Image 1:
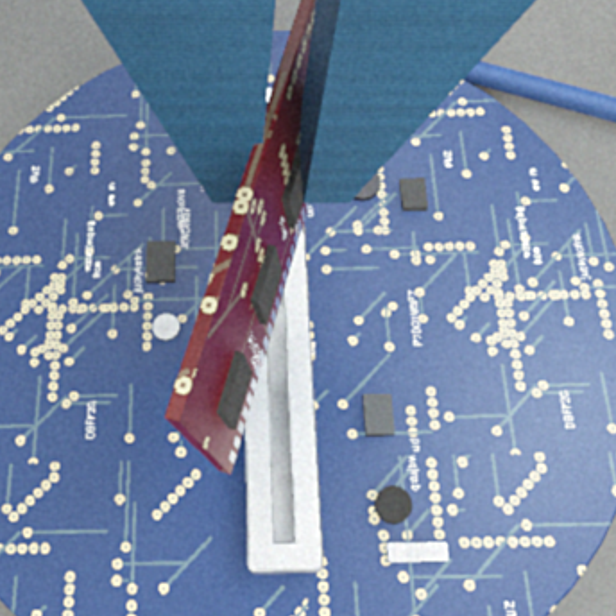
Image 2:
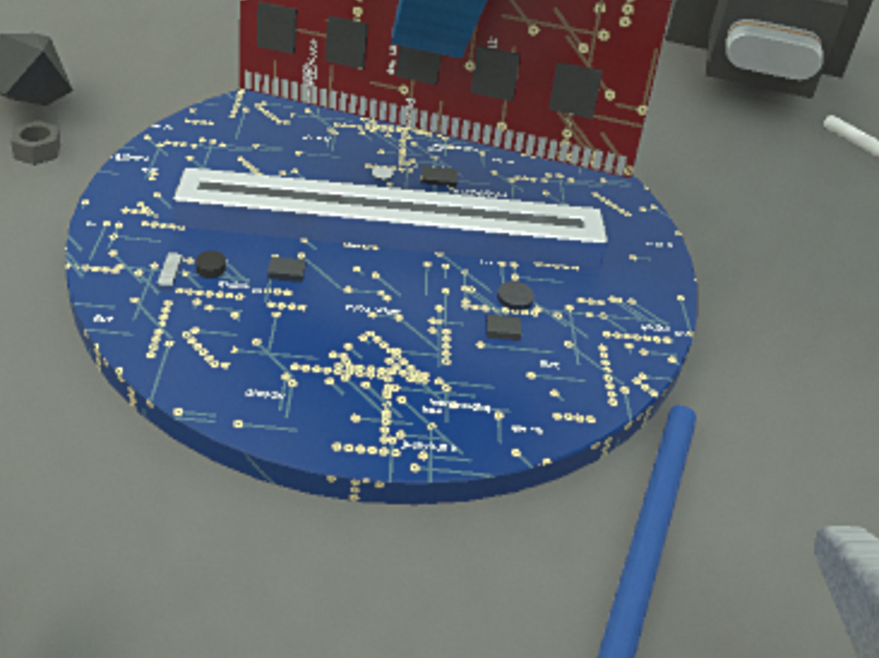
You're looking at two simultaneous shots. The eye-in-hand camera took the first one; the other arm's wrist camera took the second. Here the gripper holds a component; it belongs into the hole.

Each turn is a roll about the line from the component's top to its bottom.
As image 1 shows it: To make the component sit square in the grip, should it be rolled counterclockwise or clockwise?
Counterclockwise
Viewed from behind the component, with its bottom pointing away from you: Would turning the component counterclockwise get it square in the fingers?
Yes
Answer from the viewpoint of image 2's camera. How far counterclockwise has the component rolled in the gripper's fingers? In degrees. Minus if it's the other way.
-17
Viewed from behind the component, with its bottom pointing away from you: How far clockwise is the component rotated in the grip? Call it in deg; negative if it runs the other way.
17
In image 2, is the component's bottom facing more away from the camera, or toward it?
Away
